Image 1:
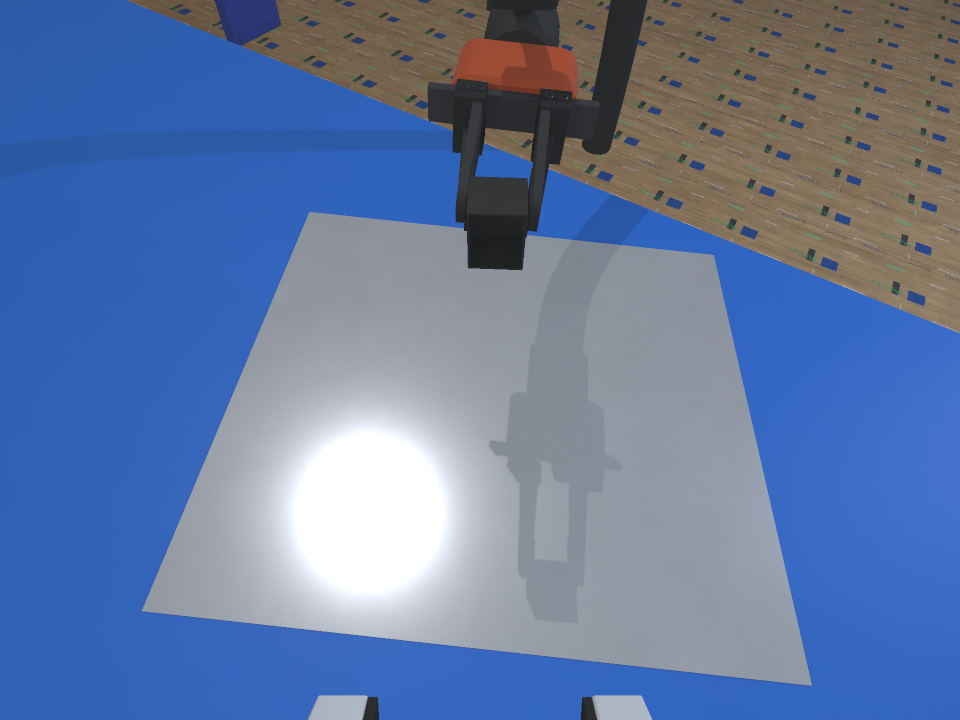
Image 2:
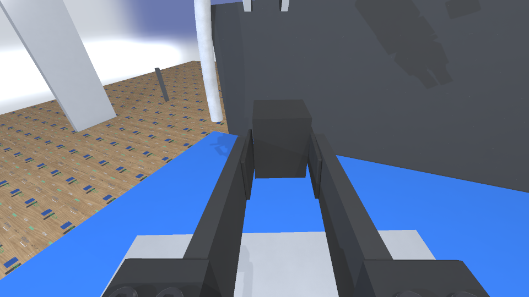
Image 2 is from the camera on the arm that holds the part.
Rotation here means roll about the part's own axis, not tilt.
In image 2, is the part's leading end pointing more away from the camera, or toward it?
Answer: away

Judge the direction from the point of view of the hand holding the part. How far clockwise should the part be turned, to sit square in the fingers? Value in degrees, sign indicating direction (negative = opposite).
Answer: -3.1

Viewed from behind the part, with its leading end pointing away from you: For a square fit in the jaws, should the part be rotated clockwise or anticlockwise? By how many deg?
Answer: 3.1 deg anticlockwise
